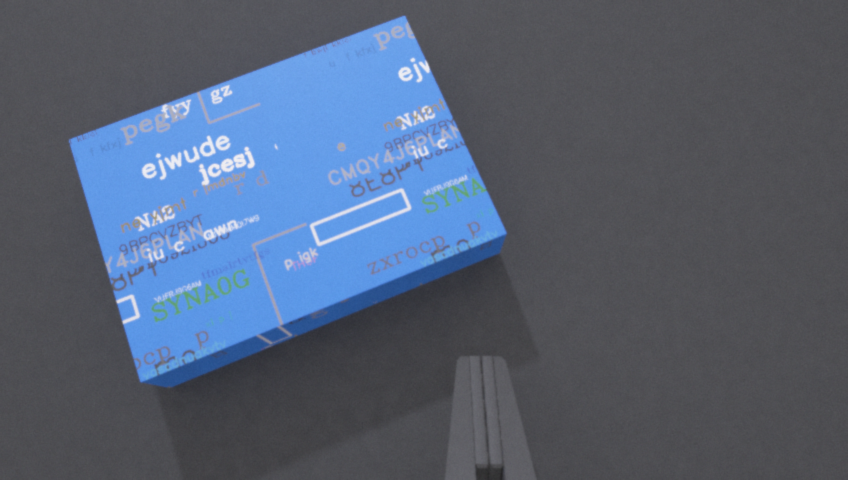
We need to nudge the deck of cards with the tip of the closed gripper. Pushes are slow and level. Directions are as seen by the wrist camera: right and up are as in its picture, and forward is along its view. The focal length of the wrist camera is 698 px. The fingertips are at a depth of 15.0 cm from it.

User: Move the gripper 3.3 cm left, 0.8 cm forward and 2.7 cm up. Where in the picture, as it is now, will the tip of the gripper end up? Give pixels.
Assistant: (334, 237)

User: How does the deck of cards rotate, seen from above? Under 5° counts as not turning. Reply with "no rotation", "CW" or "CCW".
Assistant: no rotation

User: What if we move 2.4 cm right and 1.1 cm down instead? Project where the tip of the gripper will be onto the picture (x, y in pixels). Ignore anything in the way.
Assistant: (592, 413)

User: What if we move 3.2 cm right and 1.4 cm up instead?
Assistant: (627, 297)
